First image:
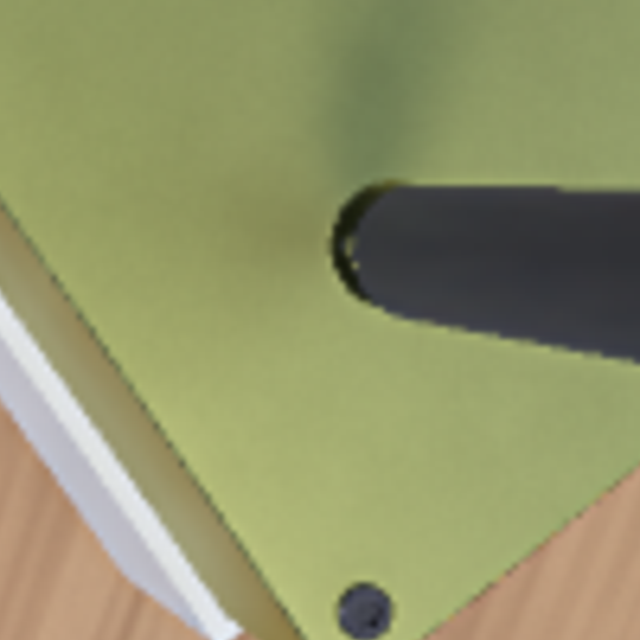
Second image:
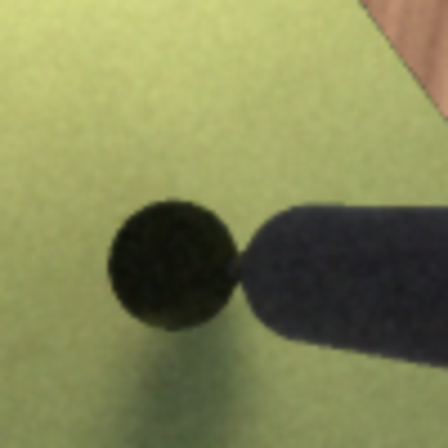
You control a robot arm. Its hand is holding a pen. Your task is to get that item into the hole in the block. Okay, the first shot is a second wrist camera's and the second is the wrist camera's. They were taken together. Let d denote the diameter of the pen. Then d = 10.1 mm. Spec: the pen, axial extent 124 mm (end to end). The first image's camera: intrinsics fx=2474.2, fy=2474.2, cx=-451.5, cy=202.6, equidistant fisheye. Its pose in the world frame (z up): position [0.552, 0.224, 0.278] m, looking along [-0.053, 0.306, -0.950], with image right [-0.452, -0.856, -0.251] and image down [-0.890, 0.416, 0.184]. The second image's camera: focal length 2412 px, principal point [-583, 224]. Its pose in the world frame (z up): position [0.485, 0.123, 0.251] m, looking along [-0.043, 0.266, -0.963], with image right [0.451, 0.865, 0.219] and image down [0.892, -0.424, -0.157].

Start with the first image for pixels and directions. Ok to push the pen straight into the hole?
Not yet. Shift the pen 4.3 mm to the far side. Then push it straight in.
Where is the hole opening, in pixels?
[391, 244]
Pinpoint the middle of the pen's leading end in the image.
[346, 245]
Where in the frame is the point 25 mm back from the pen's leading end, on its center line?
[450, 256]
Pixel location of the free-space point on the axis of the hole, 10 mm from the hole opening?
[431, 248]
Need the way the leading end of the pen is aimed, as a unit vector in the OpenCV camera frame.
[0.02, -0.01, 1.00]
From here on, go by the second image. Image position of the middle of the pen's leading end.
[233, 266]
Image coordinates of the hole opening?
[173, 265]
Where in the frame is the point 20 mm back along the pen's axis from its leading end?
[322, 275]
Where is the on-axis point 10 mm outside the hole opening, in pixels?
[212, 269]
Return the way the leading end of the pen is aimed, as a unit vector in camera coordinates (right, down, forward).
[0.02, -0.01, 1.00]
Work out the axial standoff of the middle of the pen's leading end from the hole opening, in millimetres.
1.4
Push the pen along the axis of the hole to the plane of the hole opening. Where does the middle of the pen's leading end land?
[227, 265]
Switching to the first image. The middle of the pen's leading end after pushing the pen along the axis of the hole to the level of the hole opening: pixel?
[341, 244]
